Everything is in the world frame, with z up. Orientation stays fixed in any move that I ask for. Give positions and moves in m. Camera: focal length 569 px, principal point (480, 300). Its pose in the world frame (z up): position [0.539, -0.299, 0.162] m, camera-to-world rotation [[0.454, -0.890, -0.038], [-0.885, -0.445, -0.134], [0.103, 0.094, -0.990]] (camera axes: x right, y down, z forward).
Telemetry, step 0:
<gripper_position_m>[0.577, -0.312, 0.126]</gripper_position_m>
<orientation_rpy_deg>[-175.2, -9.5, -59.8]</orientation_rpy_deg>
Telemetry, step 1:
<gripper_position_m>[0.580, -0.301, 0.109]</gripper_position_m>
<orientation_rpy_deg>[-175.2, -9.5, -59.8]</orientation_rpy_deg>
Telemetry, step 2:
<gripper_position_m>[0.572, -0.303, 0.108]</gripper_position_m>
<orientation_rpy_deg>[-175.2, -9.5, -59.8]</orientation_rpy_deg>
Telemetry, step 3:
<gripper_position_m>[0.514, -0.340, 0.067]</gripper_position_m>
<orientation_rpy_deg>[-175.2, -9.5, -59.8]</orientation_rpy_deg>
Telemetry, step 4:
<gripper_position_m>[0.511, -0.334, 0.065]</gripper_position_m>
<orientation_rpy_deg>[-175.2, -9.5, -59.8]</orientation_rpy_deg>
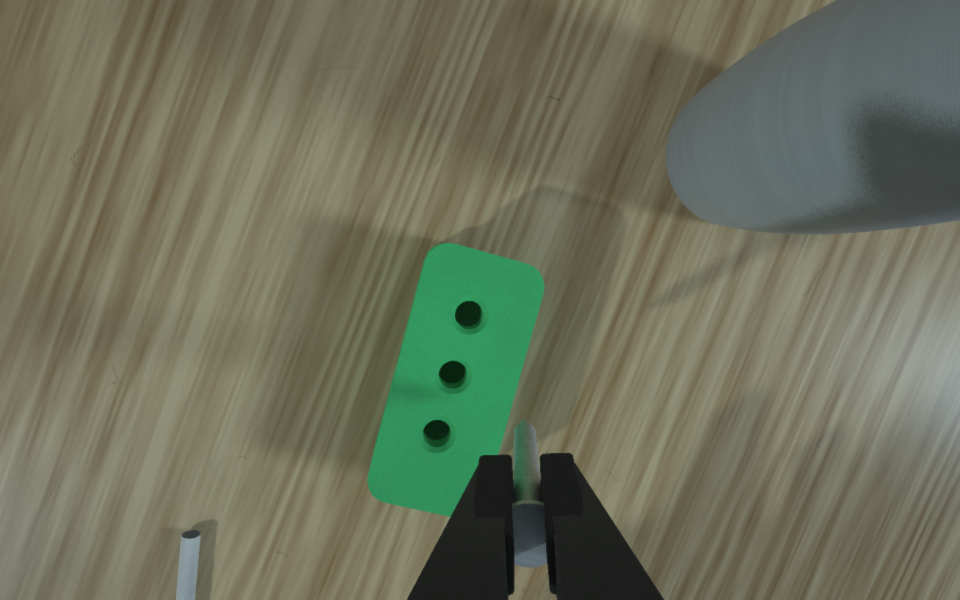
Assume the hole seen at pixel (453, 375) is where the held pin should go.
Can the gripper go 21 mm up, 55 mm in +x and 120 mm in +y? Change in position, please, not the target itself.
[0.055, 0.120, 0.021]
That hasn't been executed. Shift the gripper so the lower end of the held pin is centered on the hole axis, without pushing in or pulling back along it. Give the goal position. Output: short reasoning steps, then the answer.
Now at [0.511, -0.334, 0.065]
Move by [0.000, 0.018, 0.000]
x: 0.511 + 0.000 = 0.511
y: -0.334 + 0.018 = -0.316
z: 0.065 + 0.000 = 0.065
Answer: [0.511, -0.316, 0.065]
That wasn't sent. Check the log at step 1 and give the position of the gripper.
[0.580, -0.301, 0.109]
